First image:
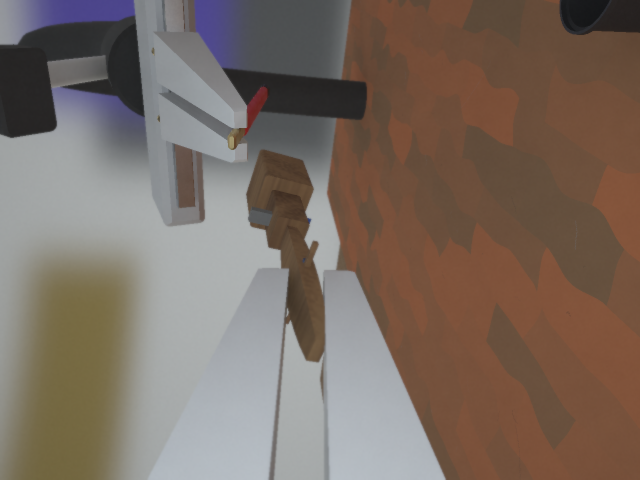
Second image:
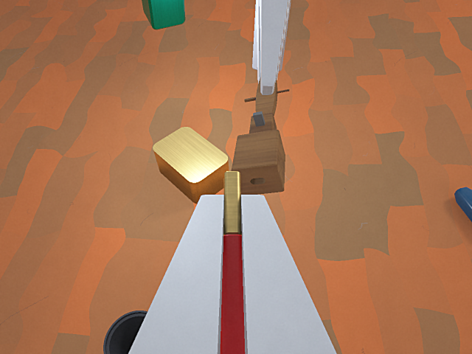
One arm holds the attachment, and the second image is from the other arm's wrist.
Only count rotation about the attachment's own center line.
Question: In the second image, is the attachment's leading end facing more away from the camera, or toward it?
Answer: Toward

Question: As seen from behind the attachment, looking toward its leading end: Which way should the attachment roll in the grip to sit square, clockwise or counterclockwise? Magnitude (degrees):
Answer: 18 degrees counterclockwise

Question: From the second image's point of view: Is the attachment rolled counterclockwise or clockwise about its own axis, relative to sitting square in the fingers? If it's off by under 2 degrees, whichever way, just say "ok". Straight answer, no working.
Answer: Counterclockwise
